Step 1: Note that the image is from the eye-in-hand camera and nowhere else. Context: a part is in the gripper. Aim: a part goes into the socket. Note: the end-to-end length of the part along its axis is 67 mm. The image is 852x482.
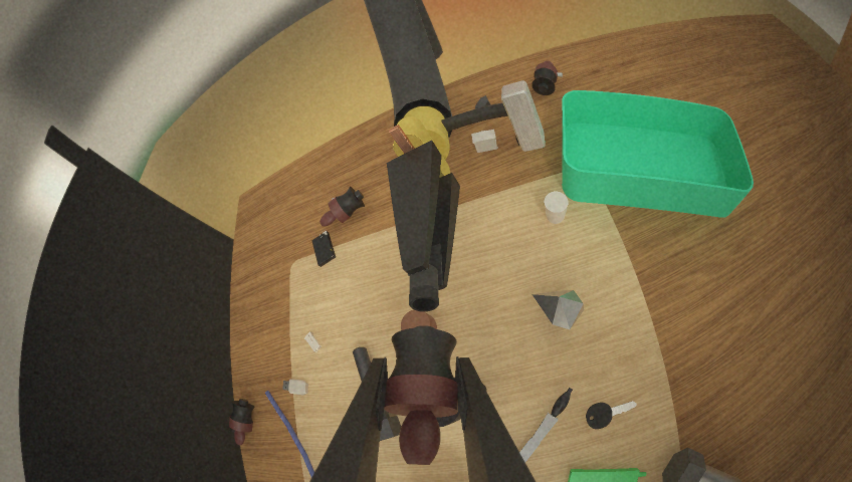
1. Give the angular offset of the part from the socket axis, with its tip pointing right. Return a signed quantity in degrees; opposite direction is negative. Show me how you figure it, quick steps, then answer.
Tip at (424, 331)
50 mm back along its center line: (420, 428)
If it were straight, that would be at (425, 428)
The difference has a component of 5.5 px left
At about 2.27 px/mm, that's 5.5 / 2.27 = 2.4 mm
Its rear end leans asin(2.4 / 50) = 3° that way, so its tip points right
So: 3

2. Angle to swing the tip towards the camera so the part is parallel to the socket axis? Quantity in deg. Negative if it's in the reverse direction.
-1

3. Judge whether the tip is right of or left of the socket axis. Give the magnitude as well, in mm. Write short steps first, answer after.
Tip at (424, 331), socket at (424, 304)
Gap along the axis ≈ 21.8 mm
Pushed straight in, it lands at (424, 295)
Its miss has a component of 0.3 px right
Scale that way ≈ 1.78 px/mm
Offset = 0.3 / 1.78 = 0.2 mm
So: 0.2 mm right

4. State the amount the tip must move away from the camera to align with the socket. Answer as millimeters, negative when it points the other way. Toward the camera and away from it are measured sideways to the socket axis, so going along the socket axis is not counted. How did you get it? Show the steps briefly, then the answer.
Tip at (424, 331), socket at (424, 304)
Gap along the axis ≈ 21.8 mm
Pushed straight in, it lands at (424, 295)
Its miss has a component of 8.8 px closer to the camera
Scale that way ≈ 0.95 px/mm
Offset = 8.8 / 0.95 = 9.3 mm
So: 9.3

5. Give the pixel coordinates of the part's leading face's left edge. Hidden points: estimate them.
(412, 330)

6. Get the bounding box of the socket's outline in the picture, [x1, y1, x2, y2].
[412, 298, 435, 310]

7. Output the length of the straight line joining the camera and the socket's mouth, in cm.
17.9 cm
